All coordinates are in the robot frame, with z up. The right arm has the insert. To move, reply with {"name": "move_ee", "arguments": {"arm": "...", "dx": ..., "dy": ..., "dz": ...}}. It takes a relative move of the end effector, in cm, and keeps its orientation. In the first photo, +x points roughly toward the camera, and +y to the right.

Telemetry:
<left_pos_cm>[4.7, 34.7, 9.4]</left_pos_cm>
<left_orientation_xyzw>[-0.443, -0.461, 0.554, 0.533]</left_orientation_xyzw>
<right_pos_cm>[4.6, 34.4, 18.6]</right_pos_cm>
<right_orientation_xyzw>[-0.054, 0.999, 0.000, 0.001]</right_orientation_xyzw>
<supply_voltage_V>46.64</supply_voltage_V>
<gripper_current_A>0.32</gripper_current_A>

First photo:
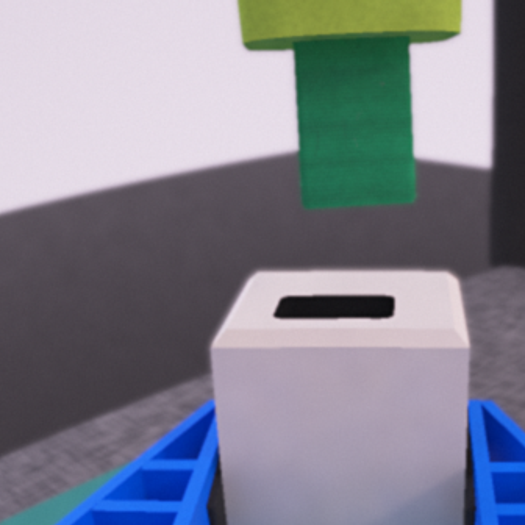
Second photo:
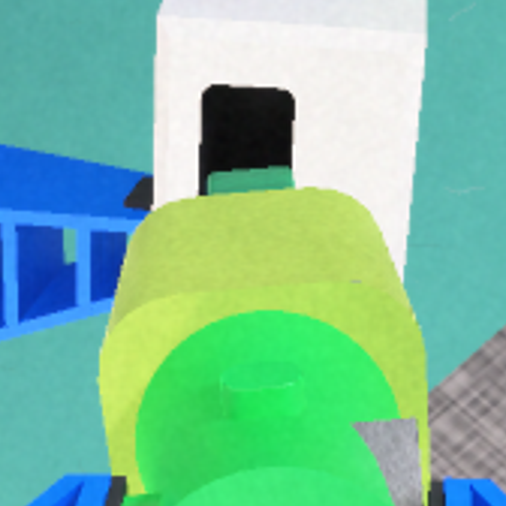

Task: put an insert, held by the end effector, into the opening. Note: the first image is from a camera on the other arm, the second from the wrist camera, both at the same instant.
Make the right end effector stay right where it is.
{"name": "move_ee", "arguments": {"arm": "right", "dx": 0.0, "dy": 0.0, "dz": 0.0}}
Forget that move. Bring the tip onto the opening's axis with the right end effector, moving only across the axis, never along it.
{"name": "move_ee", "arguments": {"arm": "right", "dx": 0.2, "dy": -0.3, "dz": 0.0}}
